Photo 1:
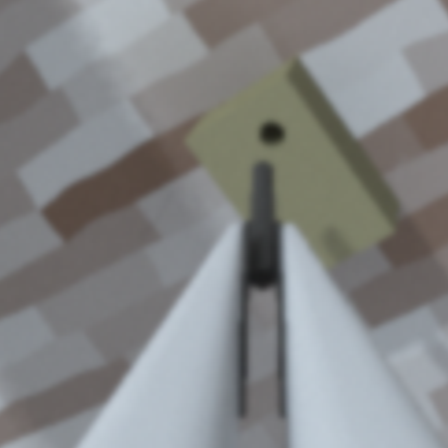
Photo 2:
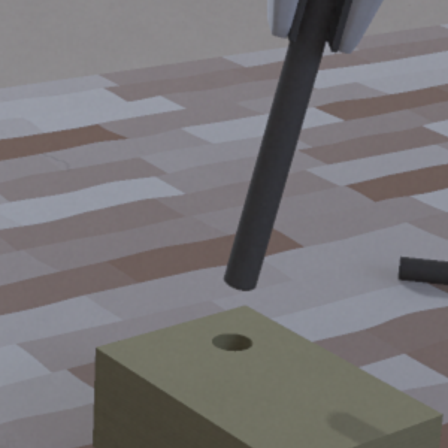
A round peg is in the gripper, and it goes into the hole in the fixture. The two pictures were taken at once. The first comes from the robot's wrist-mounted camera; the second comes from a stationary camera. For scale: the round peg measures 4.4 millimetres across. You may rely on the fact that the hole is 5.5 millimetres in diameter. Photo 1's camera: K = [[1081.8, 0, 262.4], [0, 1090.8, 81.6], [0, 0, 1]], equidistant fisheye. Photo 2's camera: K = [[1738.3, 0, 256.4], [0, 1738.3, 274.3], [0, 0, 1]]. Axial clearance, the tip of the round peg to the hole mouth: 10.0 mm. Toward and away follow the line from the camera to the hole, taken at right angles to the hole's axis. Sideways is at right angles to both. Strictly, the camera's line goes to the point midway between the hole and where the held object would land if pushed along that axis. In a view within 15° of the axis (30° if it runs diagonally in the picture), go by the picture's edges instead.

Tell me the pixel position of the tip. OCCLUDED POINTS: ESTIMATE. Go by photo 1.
[262, 171]

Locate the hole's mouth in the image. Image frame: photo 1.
[272, 134]

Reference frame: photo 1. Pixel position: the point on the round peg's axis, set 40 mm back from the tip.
[262, 268]

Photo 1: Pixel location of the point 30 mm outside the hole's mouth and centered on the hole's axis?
[239, 195]

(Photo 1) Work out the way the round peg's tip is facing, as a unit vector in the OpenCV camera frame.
[0.00, -0.30, 0.95]

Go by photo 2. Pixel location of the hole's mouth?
[232, 342]

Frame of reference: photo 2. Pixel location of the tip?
[239, 284]

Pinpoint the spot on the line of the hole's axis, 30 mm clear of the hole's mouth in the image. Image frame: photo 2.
[246, 127]

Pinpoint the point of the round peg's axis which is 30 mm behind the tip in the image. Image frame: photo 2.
[301, 65]

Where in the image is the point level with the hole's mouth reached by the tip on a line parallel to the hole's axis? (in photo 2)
[234, 354]

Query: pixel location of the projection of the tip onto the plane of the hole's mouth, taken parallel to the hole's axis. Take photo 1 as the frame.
[272, 151]

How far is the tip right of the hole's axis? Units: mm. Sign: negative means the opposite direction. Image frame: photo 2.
0.4

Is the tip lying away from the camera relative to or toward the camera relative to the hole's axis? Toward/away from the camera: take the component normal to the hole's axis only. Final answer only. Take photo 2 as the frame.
Toward

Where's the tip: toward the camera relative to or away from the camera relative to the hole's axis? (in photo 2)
Toward

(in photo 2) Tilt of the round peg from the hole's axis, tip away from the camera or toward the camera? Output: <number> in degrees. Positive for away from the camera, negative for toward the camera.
-1.3

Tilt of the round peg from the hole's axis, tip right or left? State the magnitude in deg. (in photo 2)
Left, 11.2°

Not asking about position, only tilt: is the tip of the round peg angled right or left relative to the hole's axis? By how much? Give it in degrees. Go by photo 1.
Left, 10.0°

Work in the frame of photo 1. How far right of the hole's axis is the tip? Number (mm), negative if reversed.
1.7

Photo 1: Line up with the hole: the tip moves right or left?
Left

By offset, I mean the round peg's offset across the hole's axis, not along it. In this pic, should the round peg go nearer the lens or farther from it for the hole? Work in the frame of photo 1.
Nearer

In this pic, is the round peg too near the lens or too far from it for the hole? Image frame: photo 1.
Too far
